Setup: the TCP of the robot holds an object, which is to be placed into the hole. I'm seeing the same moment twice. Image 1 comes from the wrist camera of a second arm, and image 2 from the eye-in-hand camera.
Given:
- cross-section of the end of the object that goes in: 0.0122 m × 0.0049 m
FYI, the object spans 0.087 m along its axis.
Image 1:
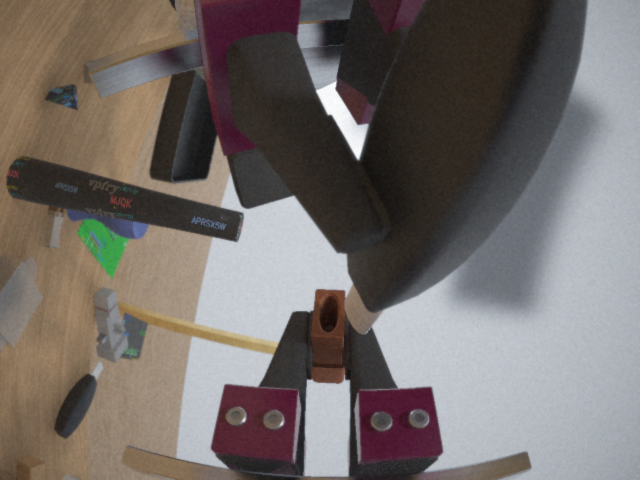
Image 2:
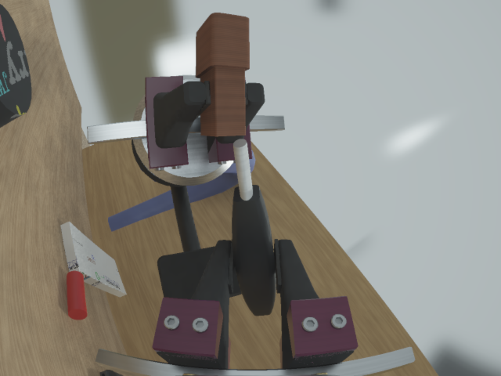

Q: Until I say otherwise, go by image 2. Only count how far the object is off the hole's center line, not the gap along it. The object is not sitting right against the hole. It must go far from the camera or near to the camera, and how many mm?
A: Near to the camera, by 5.7 mm.

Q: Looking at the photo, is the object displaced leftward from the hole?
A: No

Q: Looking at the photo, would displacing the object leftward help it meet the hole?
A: Yes

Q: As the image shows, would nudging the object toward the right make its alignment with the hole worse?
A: Yes

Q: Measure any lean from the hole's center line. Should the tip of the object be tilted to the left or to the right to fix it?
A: The tip should be tilted to the right.

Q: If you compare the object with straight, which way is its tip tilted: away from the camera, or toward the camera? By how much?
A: Toward the camera, 10 degrees
